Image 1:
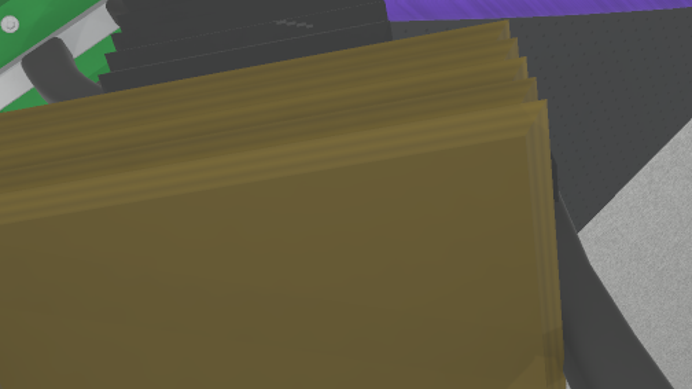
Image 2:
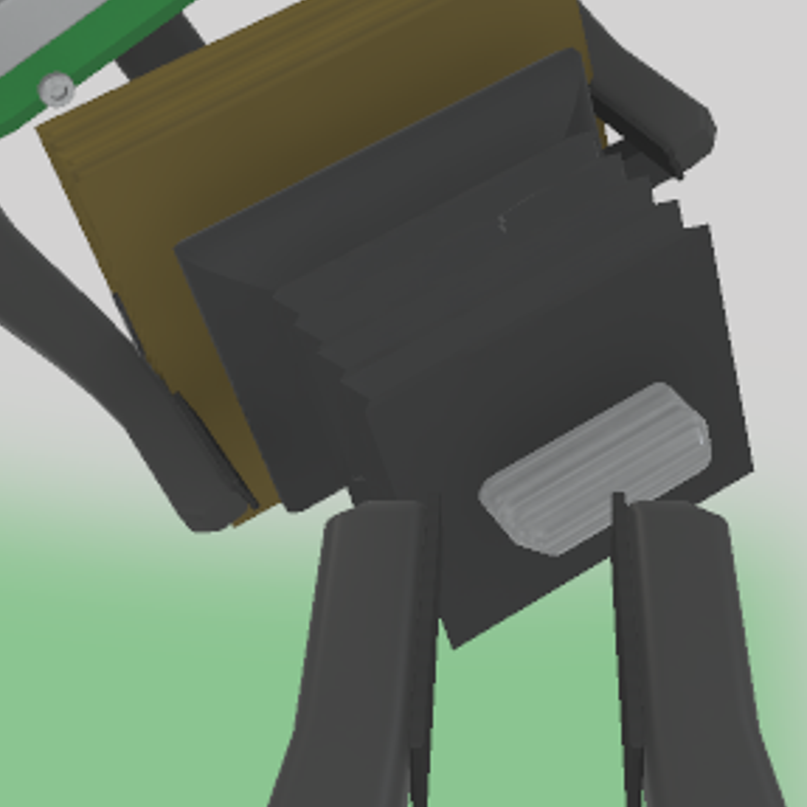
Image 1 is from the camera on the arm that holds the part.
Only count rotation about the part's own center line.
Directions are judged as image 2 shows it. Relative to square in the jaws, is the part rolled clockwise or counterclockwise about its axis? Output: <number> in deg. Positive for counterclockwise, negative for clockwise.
-12

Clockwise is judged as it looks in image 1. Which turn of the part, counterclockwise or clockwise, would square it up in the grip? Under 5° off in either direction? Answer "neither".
Clockwise

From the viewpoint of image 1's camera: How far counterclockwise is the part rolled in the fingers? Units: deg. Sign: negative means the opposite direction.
12

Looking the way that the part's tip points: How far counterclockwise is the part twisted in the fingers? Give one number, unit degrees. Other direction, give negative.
12
